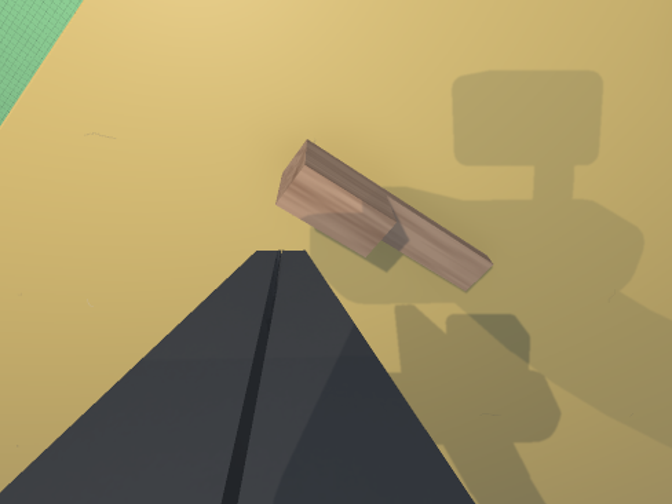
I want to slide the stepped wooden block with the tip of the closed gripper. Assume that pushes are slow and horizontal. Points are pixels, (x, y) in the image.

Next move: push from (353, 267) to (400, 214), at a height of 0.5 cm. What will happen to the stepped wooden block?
It slides, and turns counterclockwise by about 25° (seen from above).
